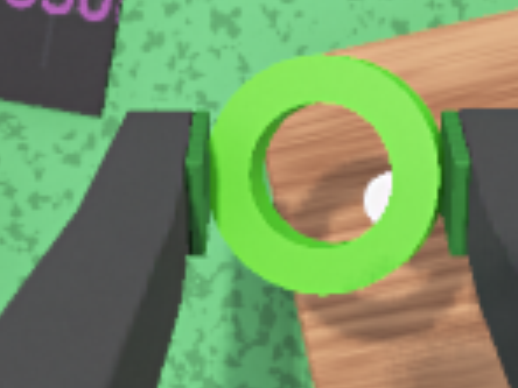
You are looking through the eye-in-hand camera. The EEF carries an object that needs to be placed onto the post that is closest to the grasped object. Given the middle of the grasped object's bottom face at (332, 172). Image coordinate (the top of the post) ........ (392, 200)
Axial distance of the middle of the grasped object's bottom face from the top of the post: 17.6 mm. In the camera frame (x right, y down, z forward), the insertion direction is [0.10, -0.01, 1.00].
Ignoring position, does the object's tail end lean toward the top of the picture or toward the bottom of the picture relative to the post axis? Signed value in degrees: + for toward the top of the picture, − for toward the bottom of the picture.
-4
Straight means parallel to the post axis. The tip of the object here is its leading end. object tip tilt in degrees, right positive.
7
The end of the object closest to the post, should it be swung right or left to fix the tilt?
It should be swung left.
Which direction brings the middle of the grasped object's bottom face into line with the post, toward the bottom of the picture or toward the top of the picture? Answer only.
down
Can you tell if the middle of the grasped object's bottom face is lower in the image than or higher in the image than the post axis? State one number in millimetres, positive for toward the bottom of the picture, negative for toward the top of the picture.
-2.9
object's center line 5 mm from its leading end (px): (321, 175)
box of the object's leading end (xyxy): [221, 55, 447, 287]
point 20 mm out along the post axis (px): (380, 201)
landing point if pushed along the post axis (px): (347, 174)
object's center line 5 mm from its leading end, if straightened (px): (327, 171)
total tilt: 8°
